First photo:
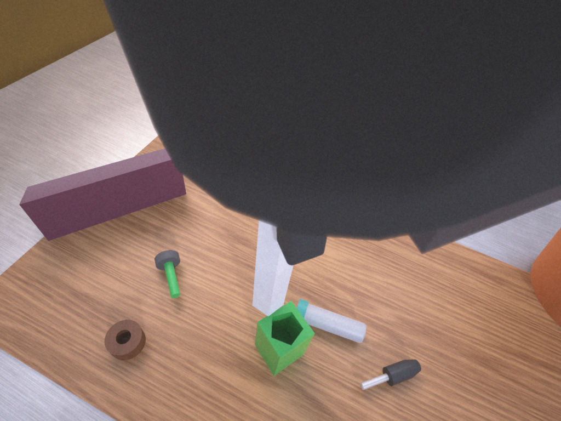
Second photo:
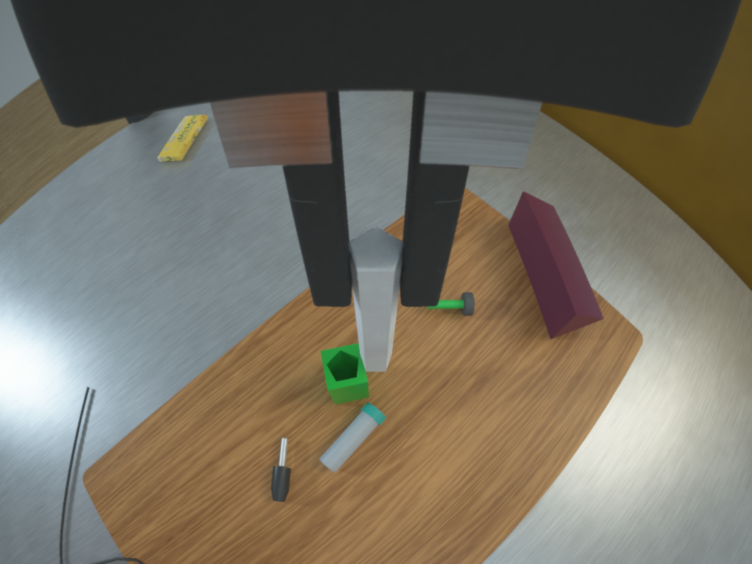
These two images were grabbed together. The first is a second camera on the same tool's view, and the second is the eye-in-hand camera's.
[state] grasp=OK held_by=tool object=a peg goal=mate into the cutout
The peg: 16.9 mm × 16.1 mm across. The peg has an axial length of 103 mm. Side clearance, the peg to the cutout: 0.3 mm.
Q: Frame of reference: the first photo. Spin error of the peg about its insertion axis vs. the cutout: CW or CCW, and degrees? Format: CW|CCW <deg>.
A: CW 13
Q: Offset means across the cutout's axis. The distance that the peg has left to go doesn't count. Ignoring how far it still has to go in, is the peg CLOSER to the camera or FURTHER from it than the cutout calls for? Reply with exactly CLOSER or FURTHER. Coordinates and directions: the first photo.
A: FURTHER
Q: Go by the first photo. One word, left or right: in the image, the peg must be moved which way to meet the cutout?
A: right
